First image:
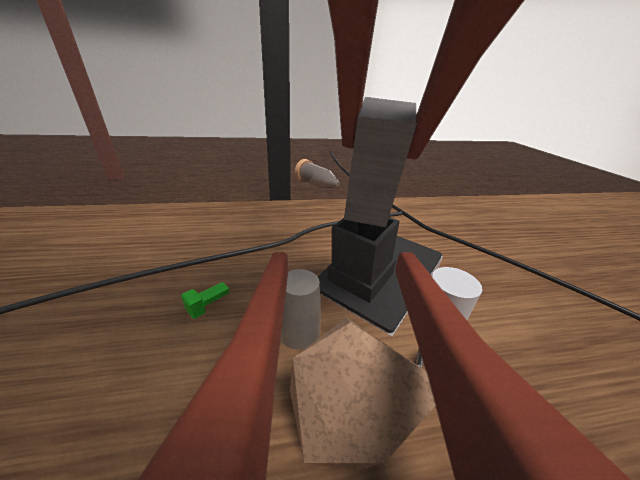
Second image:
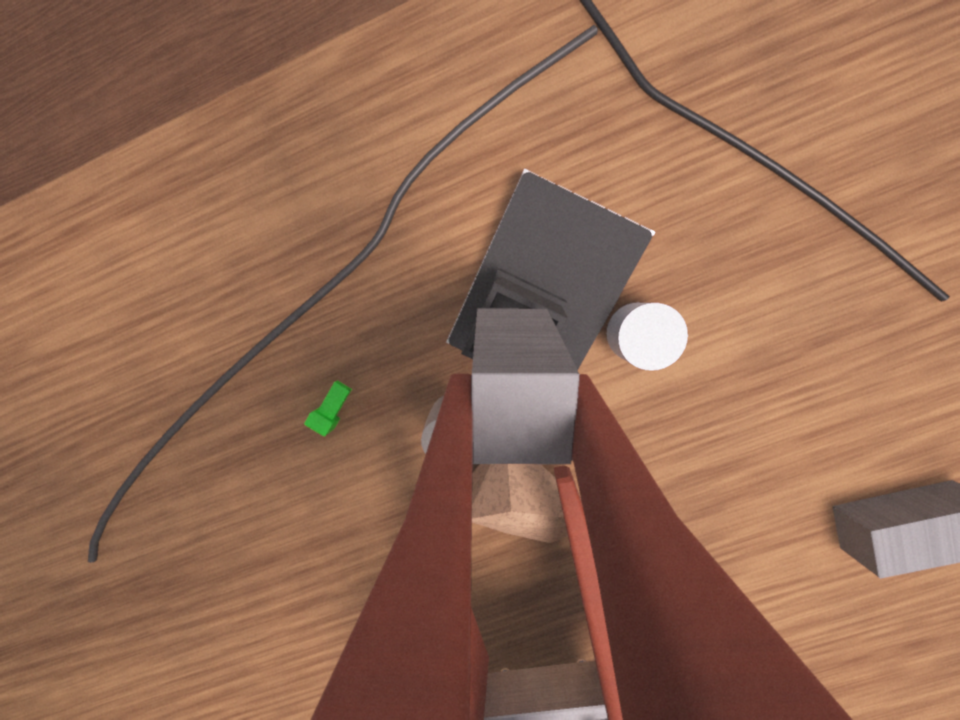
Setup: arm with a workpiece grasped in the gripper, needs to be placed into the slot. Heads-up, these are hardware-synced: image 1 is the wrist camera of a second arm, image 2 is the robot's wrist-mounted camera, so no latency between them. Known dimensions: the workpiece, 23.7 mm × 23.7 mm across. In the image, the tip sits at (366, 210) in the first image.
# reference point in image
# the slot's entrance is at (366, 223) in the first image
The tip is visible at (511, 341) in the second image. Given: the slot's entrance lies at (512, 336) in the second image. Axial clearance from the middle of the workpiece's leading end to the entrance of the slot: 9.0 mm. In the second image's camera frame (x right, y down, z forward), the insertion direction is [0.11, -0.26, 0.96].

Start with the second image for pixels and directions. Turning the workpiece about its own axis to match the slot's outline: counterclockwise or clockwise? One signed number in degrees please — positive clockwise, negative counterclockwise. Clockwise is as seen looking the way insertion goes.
25
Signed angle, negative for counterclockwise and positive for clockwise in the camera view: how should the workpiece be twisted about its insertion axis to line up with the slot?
25°
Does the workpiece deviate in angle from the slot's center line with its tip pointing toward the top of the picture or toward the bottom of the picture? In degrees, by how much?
6° up
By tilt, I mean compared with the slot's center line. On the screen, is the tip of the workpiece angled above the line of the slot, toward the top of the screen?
Yes
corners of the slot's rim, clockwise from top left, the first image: (337, 226), (359, 208), (394, 220), (374, 241)
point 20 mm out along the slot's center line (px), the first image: (369, 194)
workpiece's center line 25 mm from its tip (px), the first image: (374, 173)
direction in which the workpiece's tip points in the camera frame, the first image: [-0.04, 0.69, 0.73]
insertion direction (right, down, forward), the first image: [0.03, 0.78, 0.63]
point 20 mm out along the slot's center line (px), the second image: (510, 349)
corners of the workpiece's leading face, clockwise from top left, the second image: (477, 308), (546, 308), (543, 372), (477, 372)
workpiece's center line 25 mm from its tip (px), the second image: (515, 368)
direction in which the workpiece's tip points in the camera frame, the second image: [0.02, -0.36, 0.93]
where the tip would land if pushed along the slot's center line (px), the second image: (512, 336)
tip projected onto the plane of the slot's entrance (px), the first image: (365, 223)
